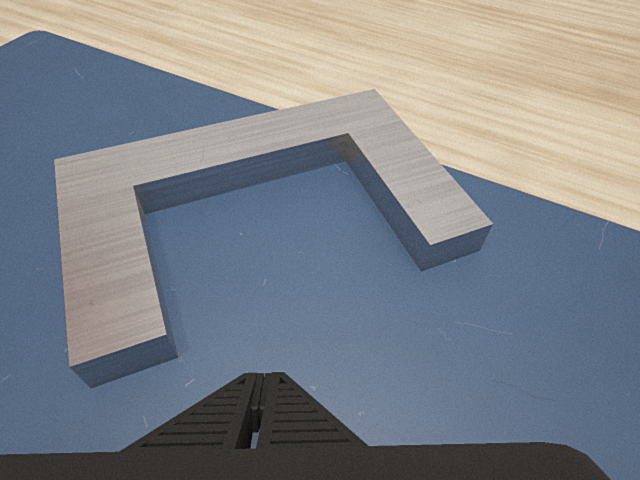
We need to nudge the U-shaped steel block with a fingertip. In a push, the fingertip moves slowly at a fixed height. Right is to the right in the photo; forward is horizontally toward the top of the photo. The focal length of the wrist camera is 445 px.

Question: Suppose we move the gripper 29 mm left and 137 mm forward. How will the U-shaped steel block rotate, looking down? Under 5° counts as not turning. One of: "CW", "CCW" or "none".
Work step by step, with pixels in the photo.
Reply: The push goes from [264, 383] to [226, 106].
In the photo, it goes mostly up.
The center of mass is at [256, 186]. Projected to the push's height, it's at [257, 193].
The push's line passes left of the center of mass.
Pushing up, left of the center of mass, turns it clockwise.
Answer: CW
